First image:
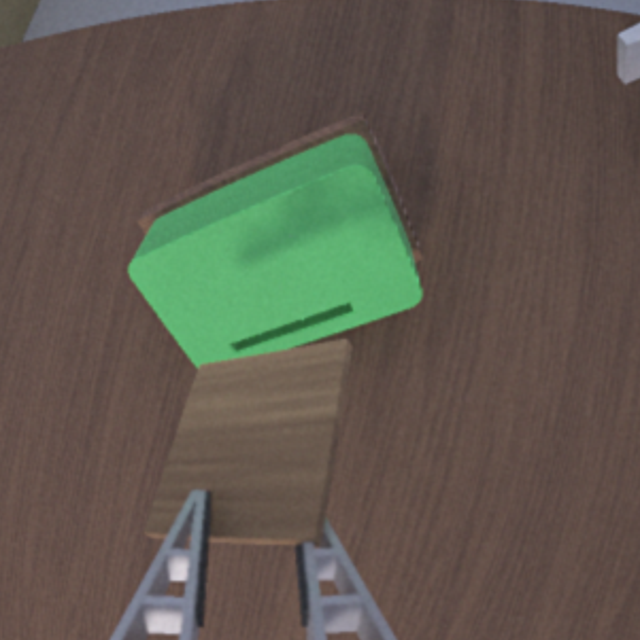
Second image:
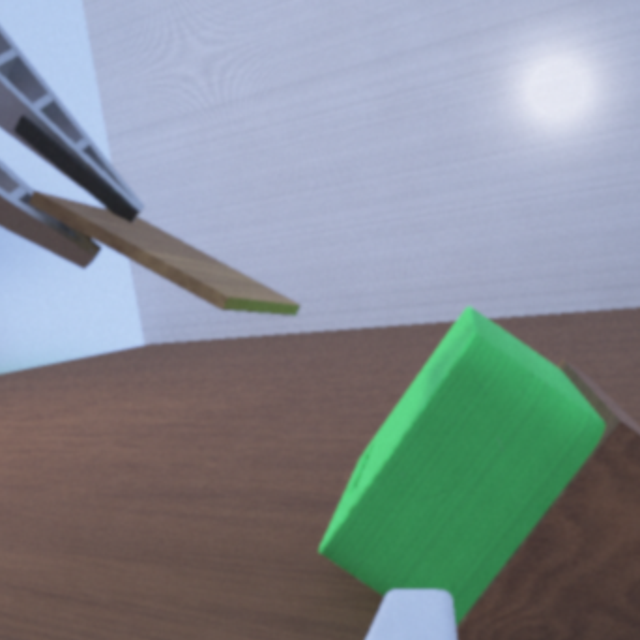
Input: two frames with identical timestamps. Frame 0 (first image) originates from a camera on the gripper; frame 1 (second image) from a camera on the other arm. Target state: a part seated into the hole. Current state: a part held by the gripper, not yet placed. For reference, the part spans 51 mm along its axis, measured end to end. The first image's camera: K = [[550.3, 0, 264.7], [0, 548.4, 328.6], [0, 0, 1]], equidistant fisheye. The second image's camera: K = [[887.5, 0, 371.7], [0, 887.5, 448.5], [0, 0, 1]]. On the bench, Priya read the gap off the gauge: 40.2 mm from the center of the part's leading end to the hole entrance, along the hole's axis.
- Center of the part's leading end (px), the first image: (270, 355)
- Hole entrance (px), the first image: (290, 329)
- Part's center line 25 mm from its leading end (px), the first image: (249, 438)
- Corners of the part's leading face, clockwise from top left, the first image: (199, 363), (347, 338), (352, 346), (205, 370)
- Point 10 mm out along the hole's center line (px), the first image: (288, 347)
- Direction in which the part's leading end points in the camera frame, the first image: [0.20, -0.75, 0.62]
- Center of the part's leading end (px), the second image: (265, 307)
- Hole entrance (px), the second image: (360, 470)
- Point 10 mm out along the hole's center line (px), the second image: (327, 447)
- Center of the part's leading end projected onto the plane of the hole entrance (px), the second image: (408, 406)
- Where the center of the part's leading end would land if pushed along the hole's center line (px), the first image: (281, 274)
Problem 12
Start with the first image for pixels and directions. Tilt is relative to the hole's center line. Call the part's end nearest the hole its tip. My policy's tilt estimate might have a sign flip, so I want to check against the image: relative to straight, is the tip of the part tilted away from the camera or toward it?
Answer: The tip is tilted toward the camera.
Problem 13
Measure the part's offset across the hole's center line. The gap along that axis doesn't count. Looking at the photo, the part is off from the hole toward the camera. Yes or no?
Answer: Yes
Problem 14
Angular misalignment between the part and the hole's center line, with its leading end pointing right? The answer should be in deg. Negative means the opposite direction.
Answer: 6
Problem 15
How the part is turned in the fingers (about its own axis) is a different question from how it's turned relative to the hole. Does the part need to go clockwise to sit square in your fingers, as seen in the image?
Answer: Yes
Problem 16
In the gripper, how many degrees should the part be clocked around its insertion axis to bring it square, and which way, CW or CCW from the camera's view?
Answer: 30° CW
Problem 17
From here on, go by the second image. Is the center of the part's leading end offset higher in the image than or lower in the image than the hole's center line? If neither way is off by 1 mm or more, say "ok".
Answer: Higher
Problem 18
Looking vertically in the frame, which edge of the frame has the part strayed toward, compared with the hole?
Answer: The top edge
